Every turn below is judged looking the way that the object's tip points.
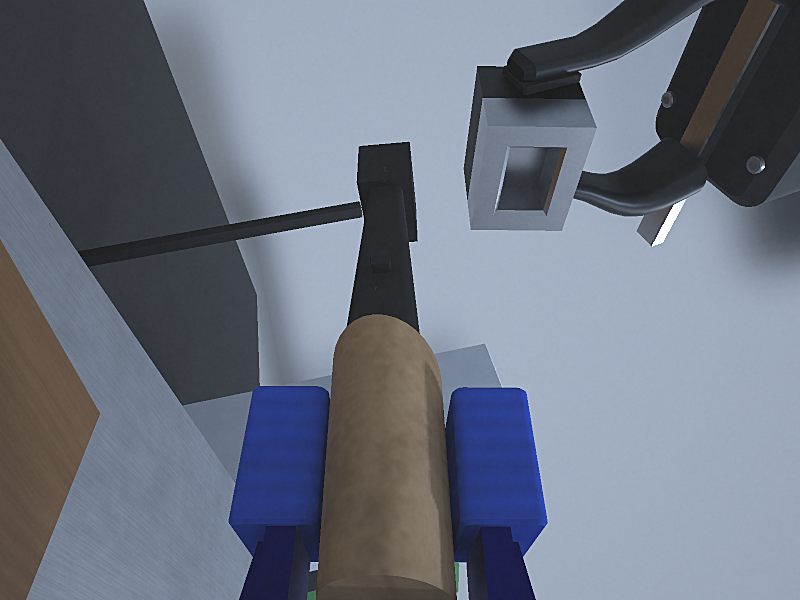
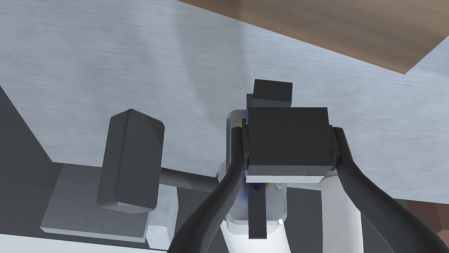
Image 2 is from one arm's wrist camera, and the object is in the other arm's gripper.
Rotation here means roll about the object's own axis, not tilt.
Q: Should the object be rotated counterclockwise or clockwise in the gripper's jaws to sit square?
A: Clockwise
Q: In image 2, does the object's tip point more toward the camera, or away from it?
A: Toward
